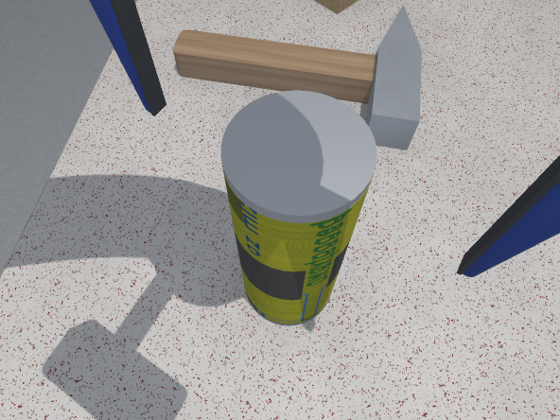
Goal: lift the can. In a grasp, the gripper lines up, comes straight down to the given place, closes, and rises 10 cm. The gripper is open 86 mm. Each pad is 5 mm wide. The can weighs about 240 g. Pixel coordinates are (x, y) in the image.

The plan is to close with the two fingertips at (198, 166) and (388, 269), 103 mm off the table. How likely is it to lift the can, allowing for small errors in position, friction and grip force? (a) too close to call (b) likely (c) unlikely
a
